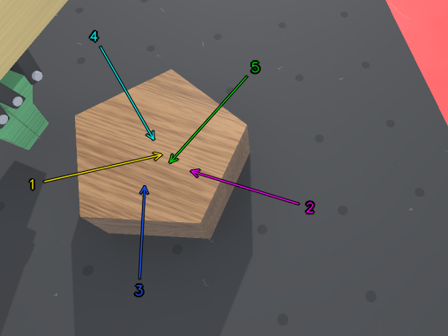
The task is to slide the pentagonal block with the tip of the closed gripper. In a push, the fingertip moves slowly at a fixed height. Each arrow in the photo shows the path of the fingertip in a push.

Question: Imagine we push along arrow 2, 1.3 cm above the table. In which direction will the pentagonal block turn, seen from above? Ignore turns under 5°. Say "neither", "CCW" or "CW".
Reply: neither
